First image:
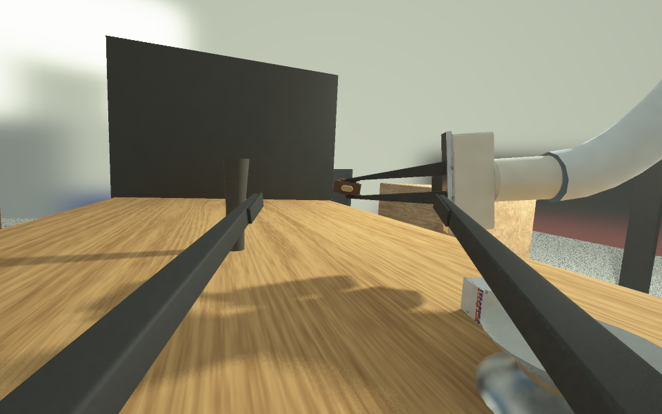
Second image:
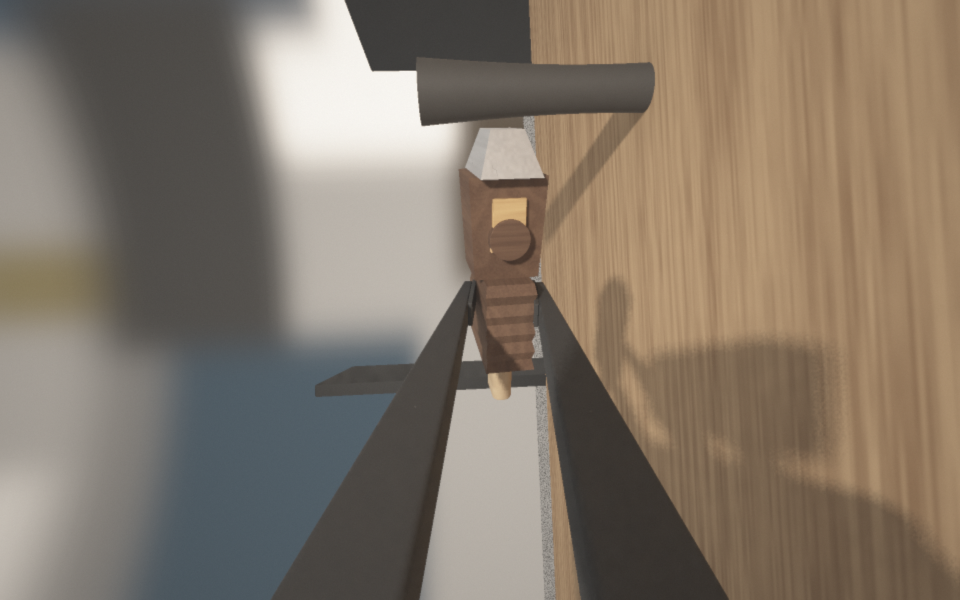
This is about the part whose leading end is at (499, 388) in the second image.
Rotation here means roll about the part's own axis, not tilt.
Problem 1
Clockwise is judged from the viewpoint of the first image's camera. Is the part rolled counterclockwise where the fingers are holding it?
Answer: No

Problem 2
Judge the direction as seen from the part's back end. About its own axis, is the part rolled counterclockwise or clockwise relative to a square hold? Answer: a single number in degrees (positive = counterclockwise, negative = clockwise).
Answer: 12

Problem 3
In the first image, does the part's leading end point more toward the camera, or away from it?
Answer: Toward

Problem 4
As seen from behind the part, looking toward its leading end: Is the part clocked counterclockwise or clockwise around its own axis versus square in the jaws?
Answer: Counterclockwise

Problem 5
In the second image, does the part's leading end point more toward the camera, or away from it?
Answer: Away
